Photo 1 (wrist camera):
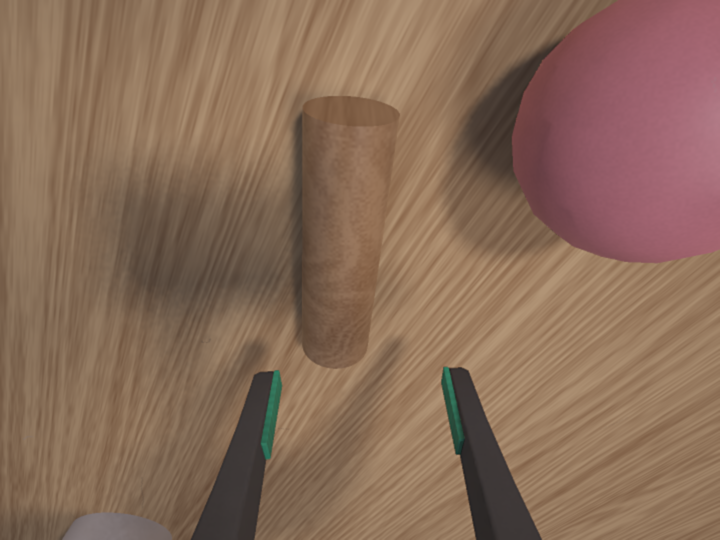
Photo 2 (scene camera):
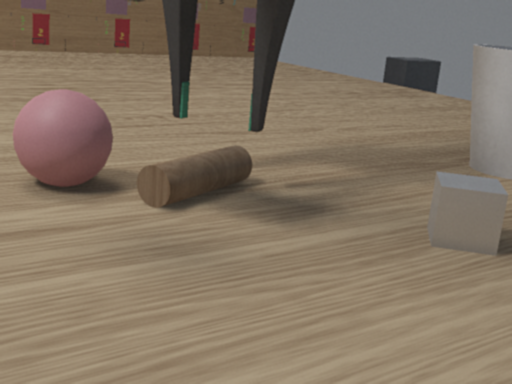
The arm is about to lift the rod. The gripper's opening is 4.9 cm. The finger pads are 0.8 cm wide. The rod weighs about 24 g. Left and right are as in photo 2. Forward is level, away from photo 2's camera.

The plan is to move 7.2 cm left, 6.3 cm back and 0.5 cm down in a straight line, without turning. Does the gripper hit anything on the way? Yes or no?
Yes
